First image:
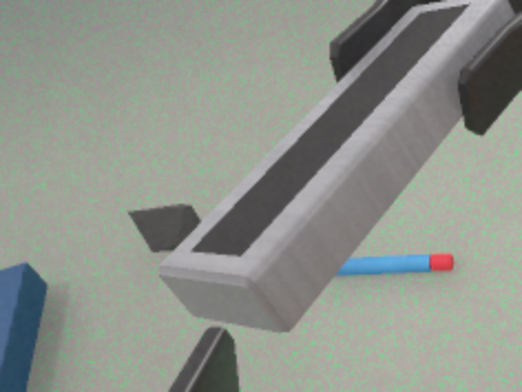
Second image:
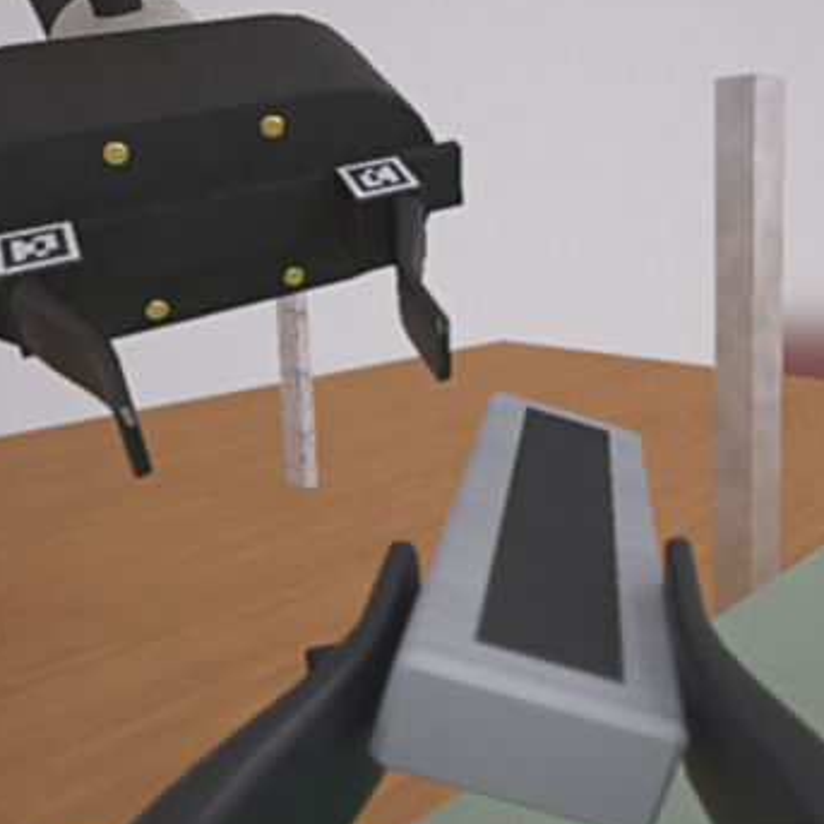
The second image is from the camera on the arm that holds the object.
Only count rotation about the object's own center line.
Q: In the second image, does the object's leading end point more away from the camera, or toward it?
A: away

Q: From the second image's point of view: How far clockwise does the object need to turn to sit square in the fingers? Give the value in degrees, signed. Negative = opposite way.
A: -18.4

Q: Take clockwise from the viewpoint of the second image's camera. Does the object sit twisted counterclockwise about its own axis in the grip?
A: no
